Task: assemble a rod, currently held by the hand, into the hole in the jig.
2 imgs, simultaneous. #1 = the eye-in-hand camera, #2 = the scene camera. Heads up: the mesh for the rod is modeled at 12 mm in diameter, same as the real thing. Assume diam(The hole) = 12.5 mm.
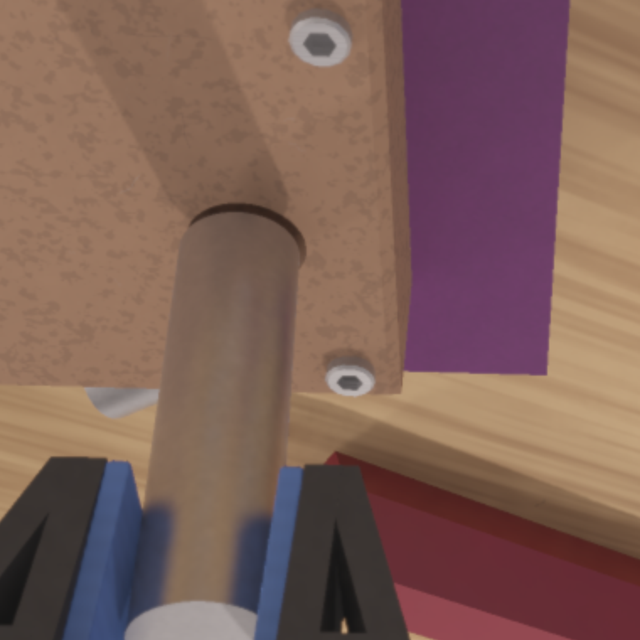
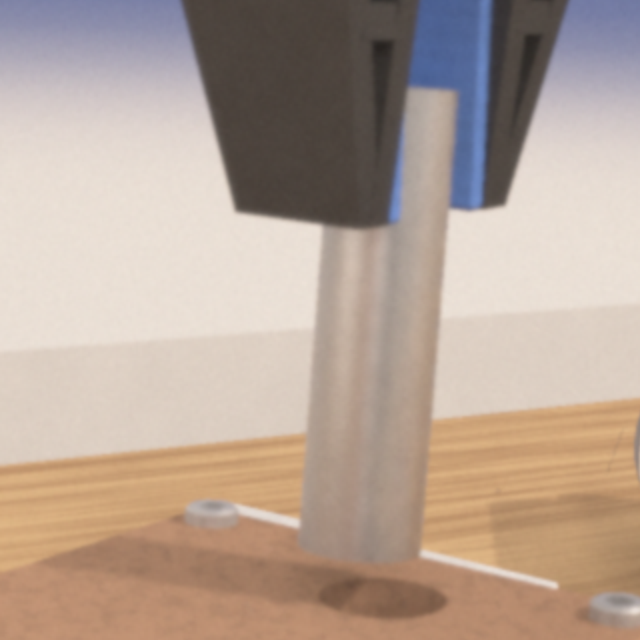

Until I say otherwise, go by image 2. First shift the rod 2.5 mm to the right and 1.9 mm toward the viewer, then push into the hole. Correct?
Not yet. Swing the rod's tail end 2° to the left and 3° toward the viewer, pivoting on its tip. Then make that move, and push it straight in.
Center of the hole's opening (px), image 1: (246, 245)
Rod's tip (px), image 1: (239, 254)
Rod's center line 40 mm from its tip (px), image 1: (205, 591)
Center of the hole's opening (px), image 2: (382, 598)
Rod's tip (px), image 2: (359, 547)
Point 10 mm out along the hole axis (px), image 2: (387, 497)
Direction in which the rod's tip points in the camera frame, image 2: [-0.08, 0.99, 0.09]
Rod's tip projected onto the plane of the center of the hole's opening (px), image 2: (357, 590)
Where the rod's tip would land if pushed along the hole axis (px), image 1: (245, 224)
